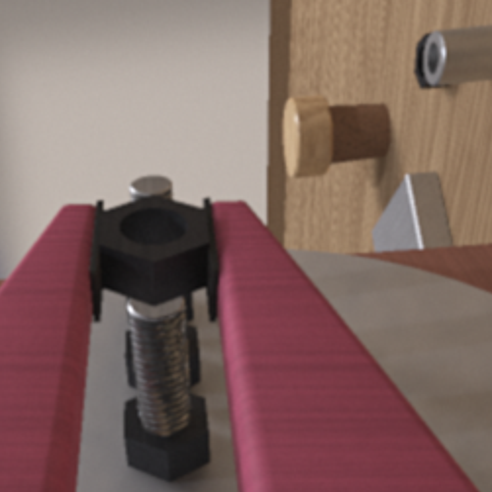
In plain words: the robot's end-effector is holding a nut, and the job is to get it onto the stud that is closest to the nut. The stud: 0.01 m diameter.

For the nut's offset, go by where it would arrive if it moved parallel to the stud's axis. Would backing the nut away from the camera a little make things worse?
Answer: No
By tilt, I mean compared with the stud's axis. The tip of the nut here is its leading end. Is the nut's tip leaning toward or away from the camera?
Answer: It's leaning away from the camera.
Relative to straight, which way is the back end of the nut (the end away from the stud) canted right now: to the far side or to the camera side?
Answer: Camera side
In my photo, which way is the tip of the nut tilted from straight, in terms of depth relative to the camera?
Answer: Away from the camera
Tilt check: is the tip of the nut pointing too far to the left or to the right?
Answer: left
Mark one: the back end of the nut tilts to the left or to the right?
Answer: right
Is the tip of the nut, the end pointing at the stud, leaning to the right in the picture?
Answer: No
